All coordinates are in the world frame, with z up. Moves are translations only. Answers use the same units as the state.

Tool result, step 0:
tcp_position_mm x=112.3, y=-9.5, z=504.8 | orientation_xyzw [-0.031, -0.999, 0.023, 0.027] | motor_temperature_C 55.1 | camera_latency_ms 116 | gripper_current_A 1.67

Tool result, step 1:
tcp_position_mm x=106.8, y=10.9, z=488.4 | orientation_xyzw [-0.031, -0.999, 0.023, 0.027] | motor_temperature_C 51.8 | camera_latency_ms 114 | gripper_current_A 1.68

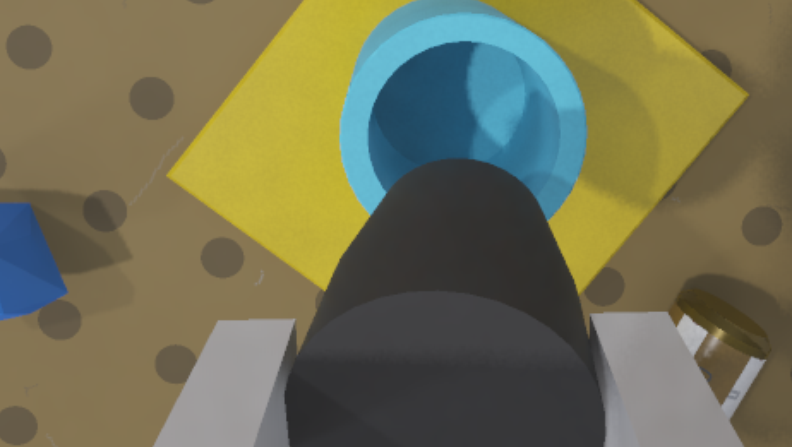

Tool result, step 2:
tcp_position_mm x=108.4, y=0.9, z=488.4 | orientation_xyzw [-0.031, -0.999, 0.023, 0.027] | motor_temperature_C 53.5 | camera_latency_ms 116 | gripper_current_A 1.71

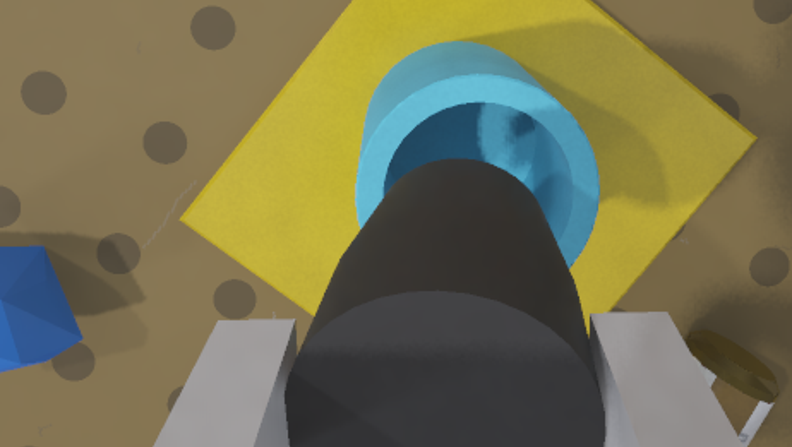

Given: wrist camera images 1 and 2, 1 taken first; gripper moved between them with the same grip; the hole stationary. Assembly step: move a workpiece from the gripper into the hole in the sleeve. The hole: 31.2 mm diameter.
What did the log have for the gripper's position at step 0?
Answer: x=112.3, y=-9.5, z=504.8

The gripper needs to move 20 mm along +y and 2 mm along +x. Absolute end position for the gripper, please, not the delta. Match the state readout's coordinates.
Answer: x=110.4, y=20.9, z=488.4
